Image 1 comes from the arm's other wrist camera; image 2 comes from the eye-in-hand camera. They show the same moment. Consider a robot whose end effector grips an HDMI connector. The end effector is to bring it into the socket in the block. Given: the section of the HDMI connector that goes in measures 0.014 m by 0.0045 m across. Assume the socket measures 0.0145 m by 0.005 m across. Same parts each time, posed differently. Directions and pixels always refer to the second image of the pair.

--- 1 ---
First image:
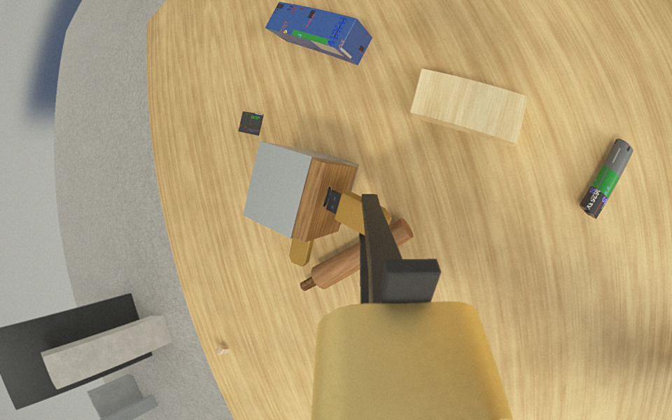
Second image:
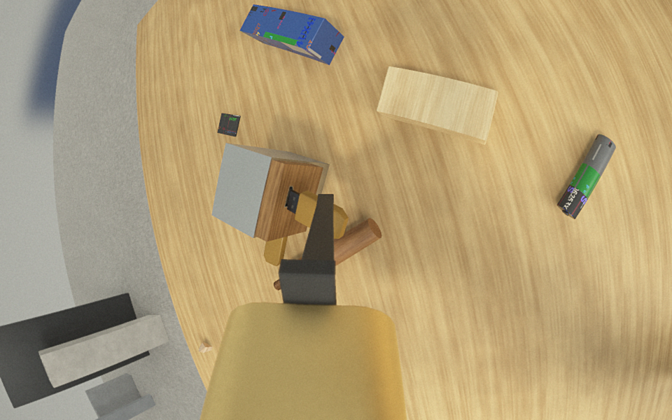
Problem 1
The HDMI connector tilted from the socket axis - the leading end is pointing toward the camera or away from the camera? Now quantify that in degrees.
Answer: Toward, 1 degree

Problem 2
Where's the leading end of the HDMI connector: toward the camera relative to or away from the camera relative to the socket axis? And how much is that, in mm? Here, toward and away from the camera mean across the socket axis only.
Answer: Toward, 5 mm
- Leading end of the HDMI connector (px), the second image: x=290, y=199
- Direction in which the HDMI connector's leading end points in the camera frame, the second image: [-0.82, -0.43, 0.37]

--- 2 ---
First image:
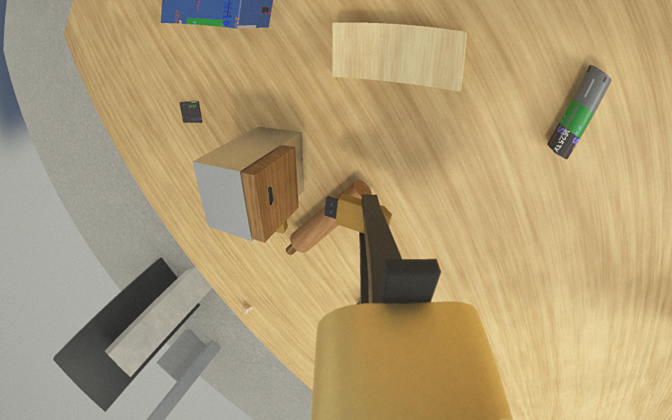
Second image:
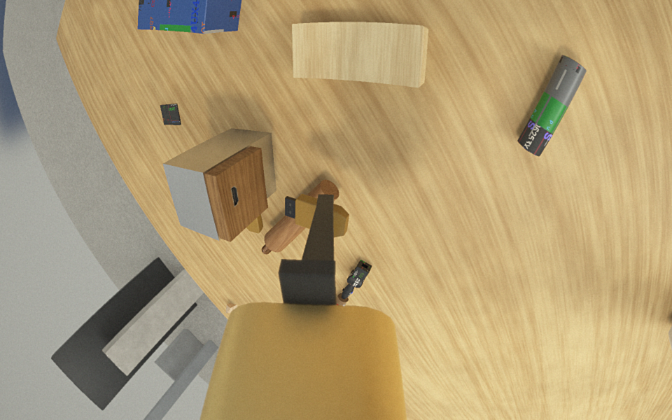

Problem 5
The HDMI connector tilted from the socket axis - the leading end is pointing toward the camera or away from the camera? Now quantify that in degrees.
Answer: Toward, 3 degrees

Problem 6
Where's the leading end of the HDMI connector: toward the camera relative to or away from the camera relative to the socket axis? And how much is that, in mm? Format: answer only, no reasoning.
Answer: Away, 4 mm
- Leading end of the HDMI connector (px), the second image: x=286, y=205
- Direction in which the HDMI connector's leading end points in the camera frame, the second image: [-0.92, -0.29, 0.27]

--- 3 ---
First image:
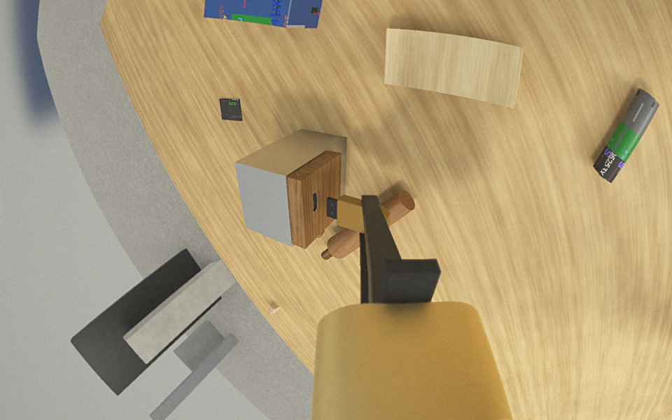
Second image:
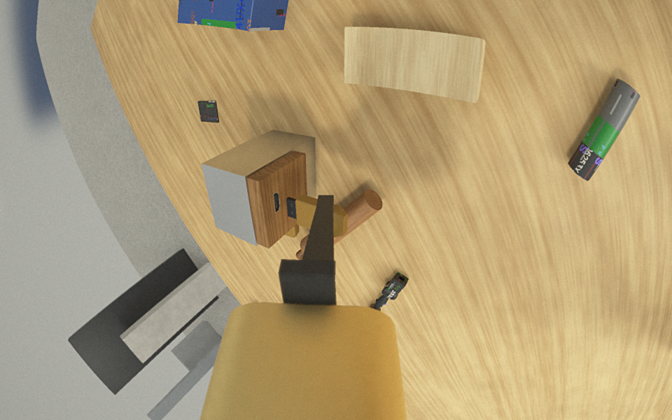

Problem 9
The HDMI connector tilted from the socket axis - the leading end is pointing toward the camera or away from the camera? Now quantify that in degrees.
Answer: 0 degrees

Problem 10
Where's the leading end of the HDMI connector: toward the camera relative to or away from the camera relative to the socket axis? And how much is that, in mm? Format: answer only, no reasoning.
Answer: 0 mm
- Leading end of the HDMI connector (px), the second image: x=288, y=205
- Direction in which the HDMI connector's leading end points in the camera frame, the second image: [-0.87, -0.28, 0.40]
